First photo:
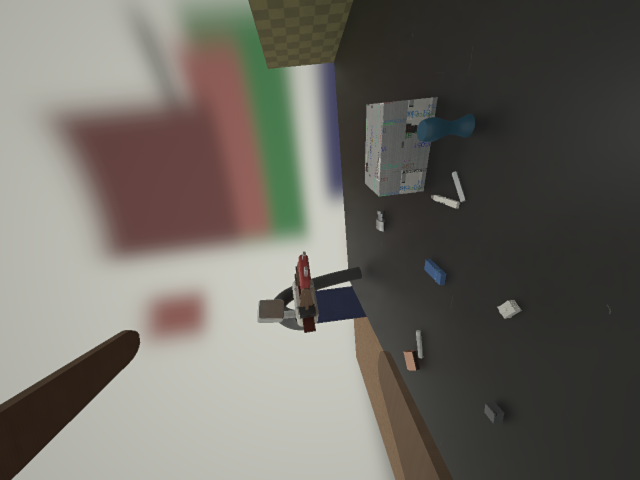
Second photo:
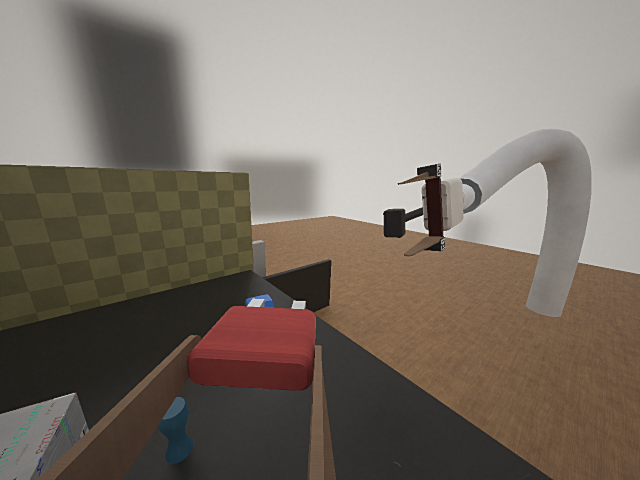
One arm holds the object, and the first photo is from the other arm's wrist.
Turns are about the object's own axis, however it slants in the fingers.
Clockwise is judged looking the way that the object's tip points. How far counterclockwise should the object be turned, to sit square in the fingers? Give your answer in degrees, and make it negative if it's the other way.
-2
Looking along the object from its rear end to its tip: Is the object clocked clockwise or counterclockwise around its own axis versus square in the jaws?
counterclockwise
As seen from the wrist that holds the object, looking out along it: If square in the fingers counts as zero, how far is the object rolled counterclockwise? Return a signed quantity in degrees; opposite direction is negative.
+2
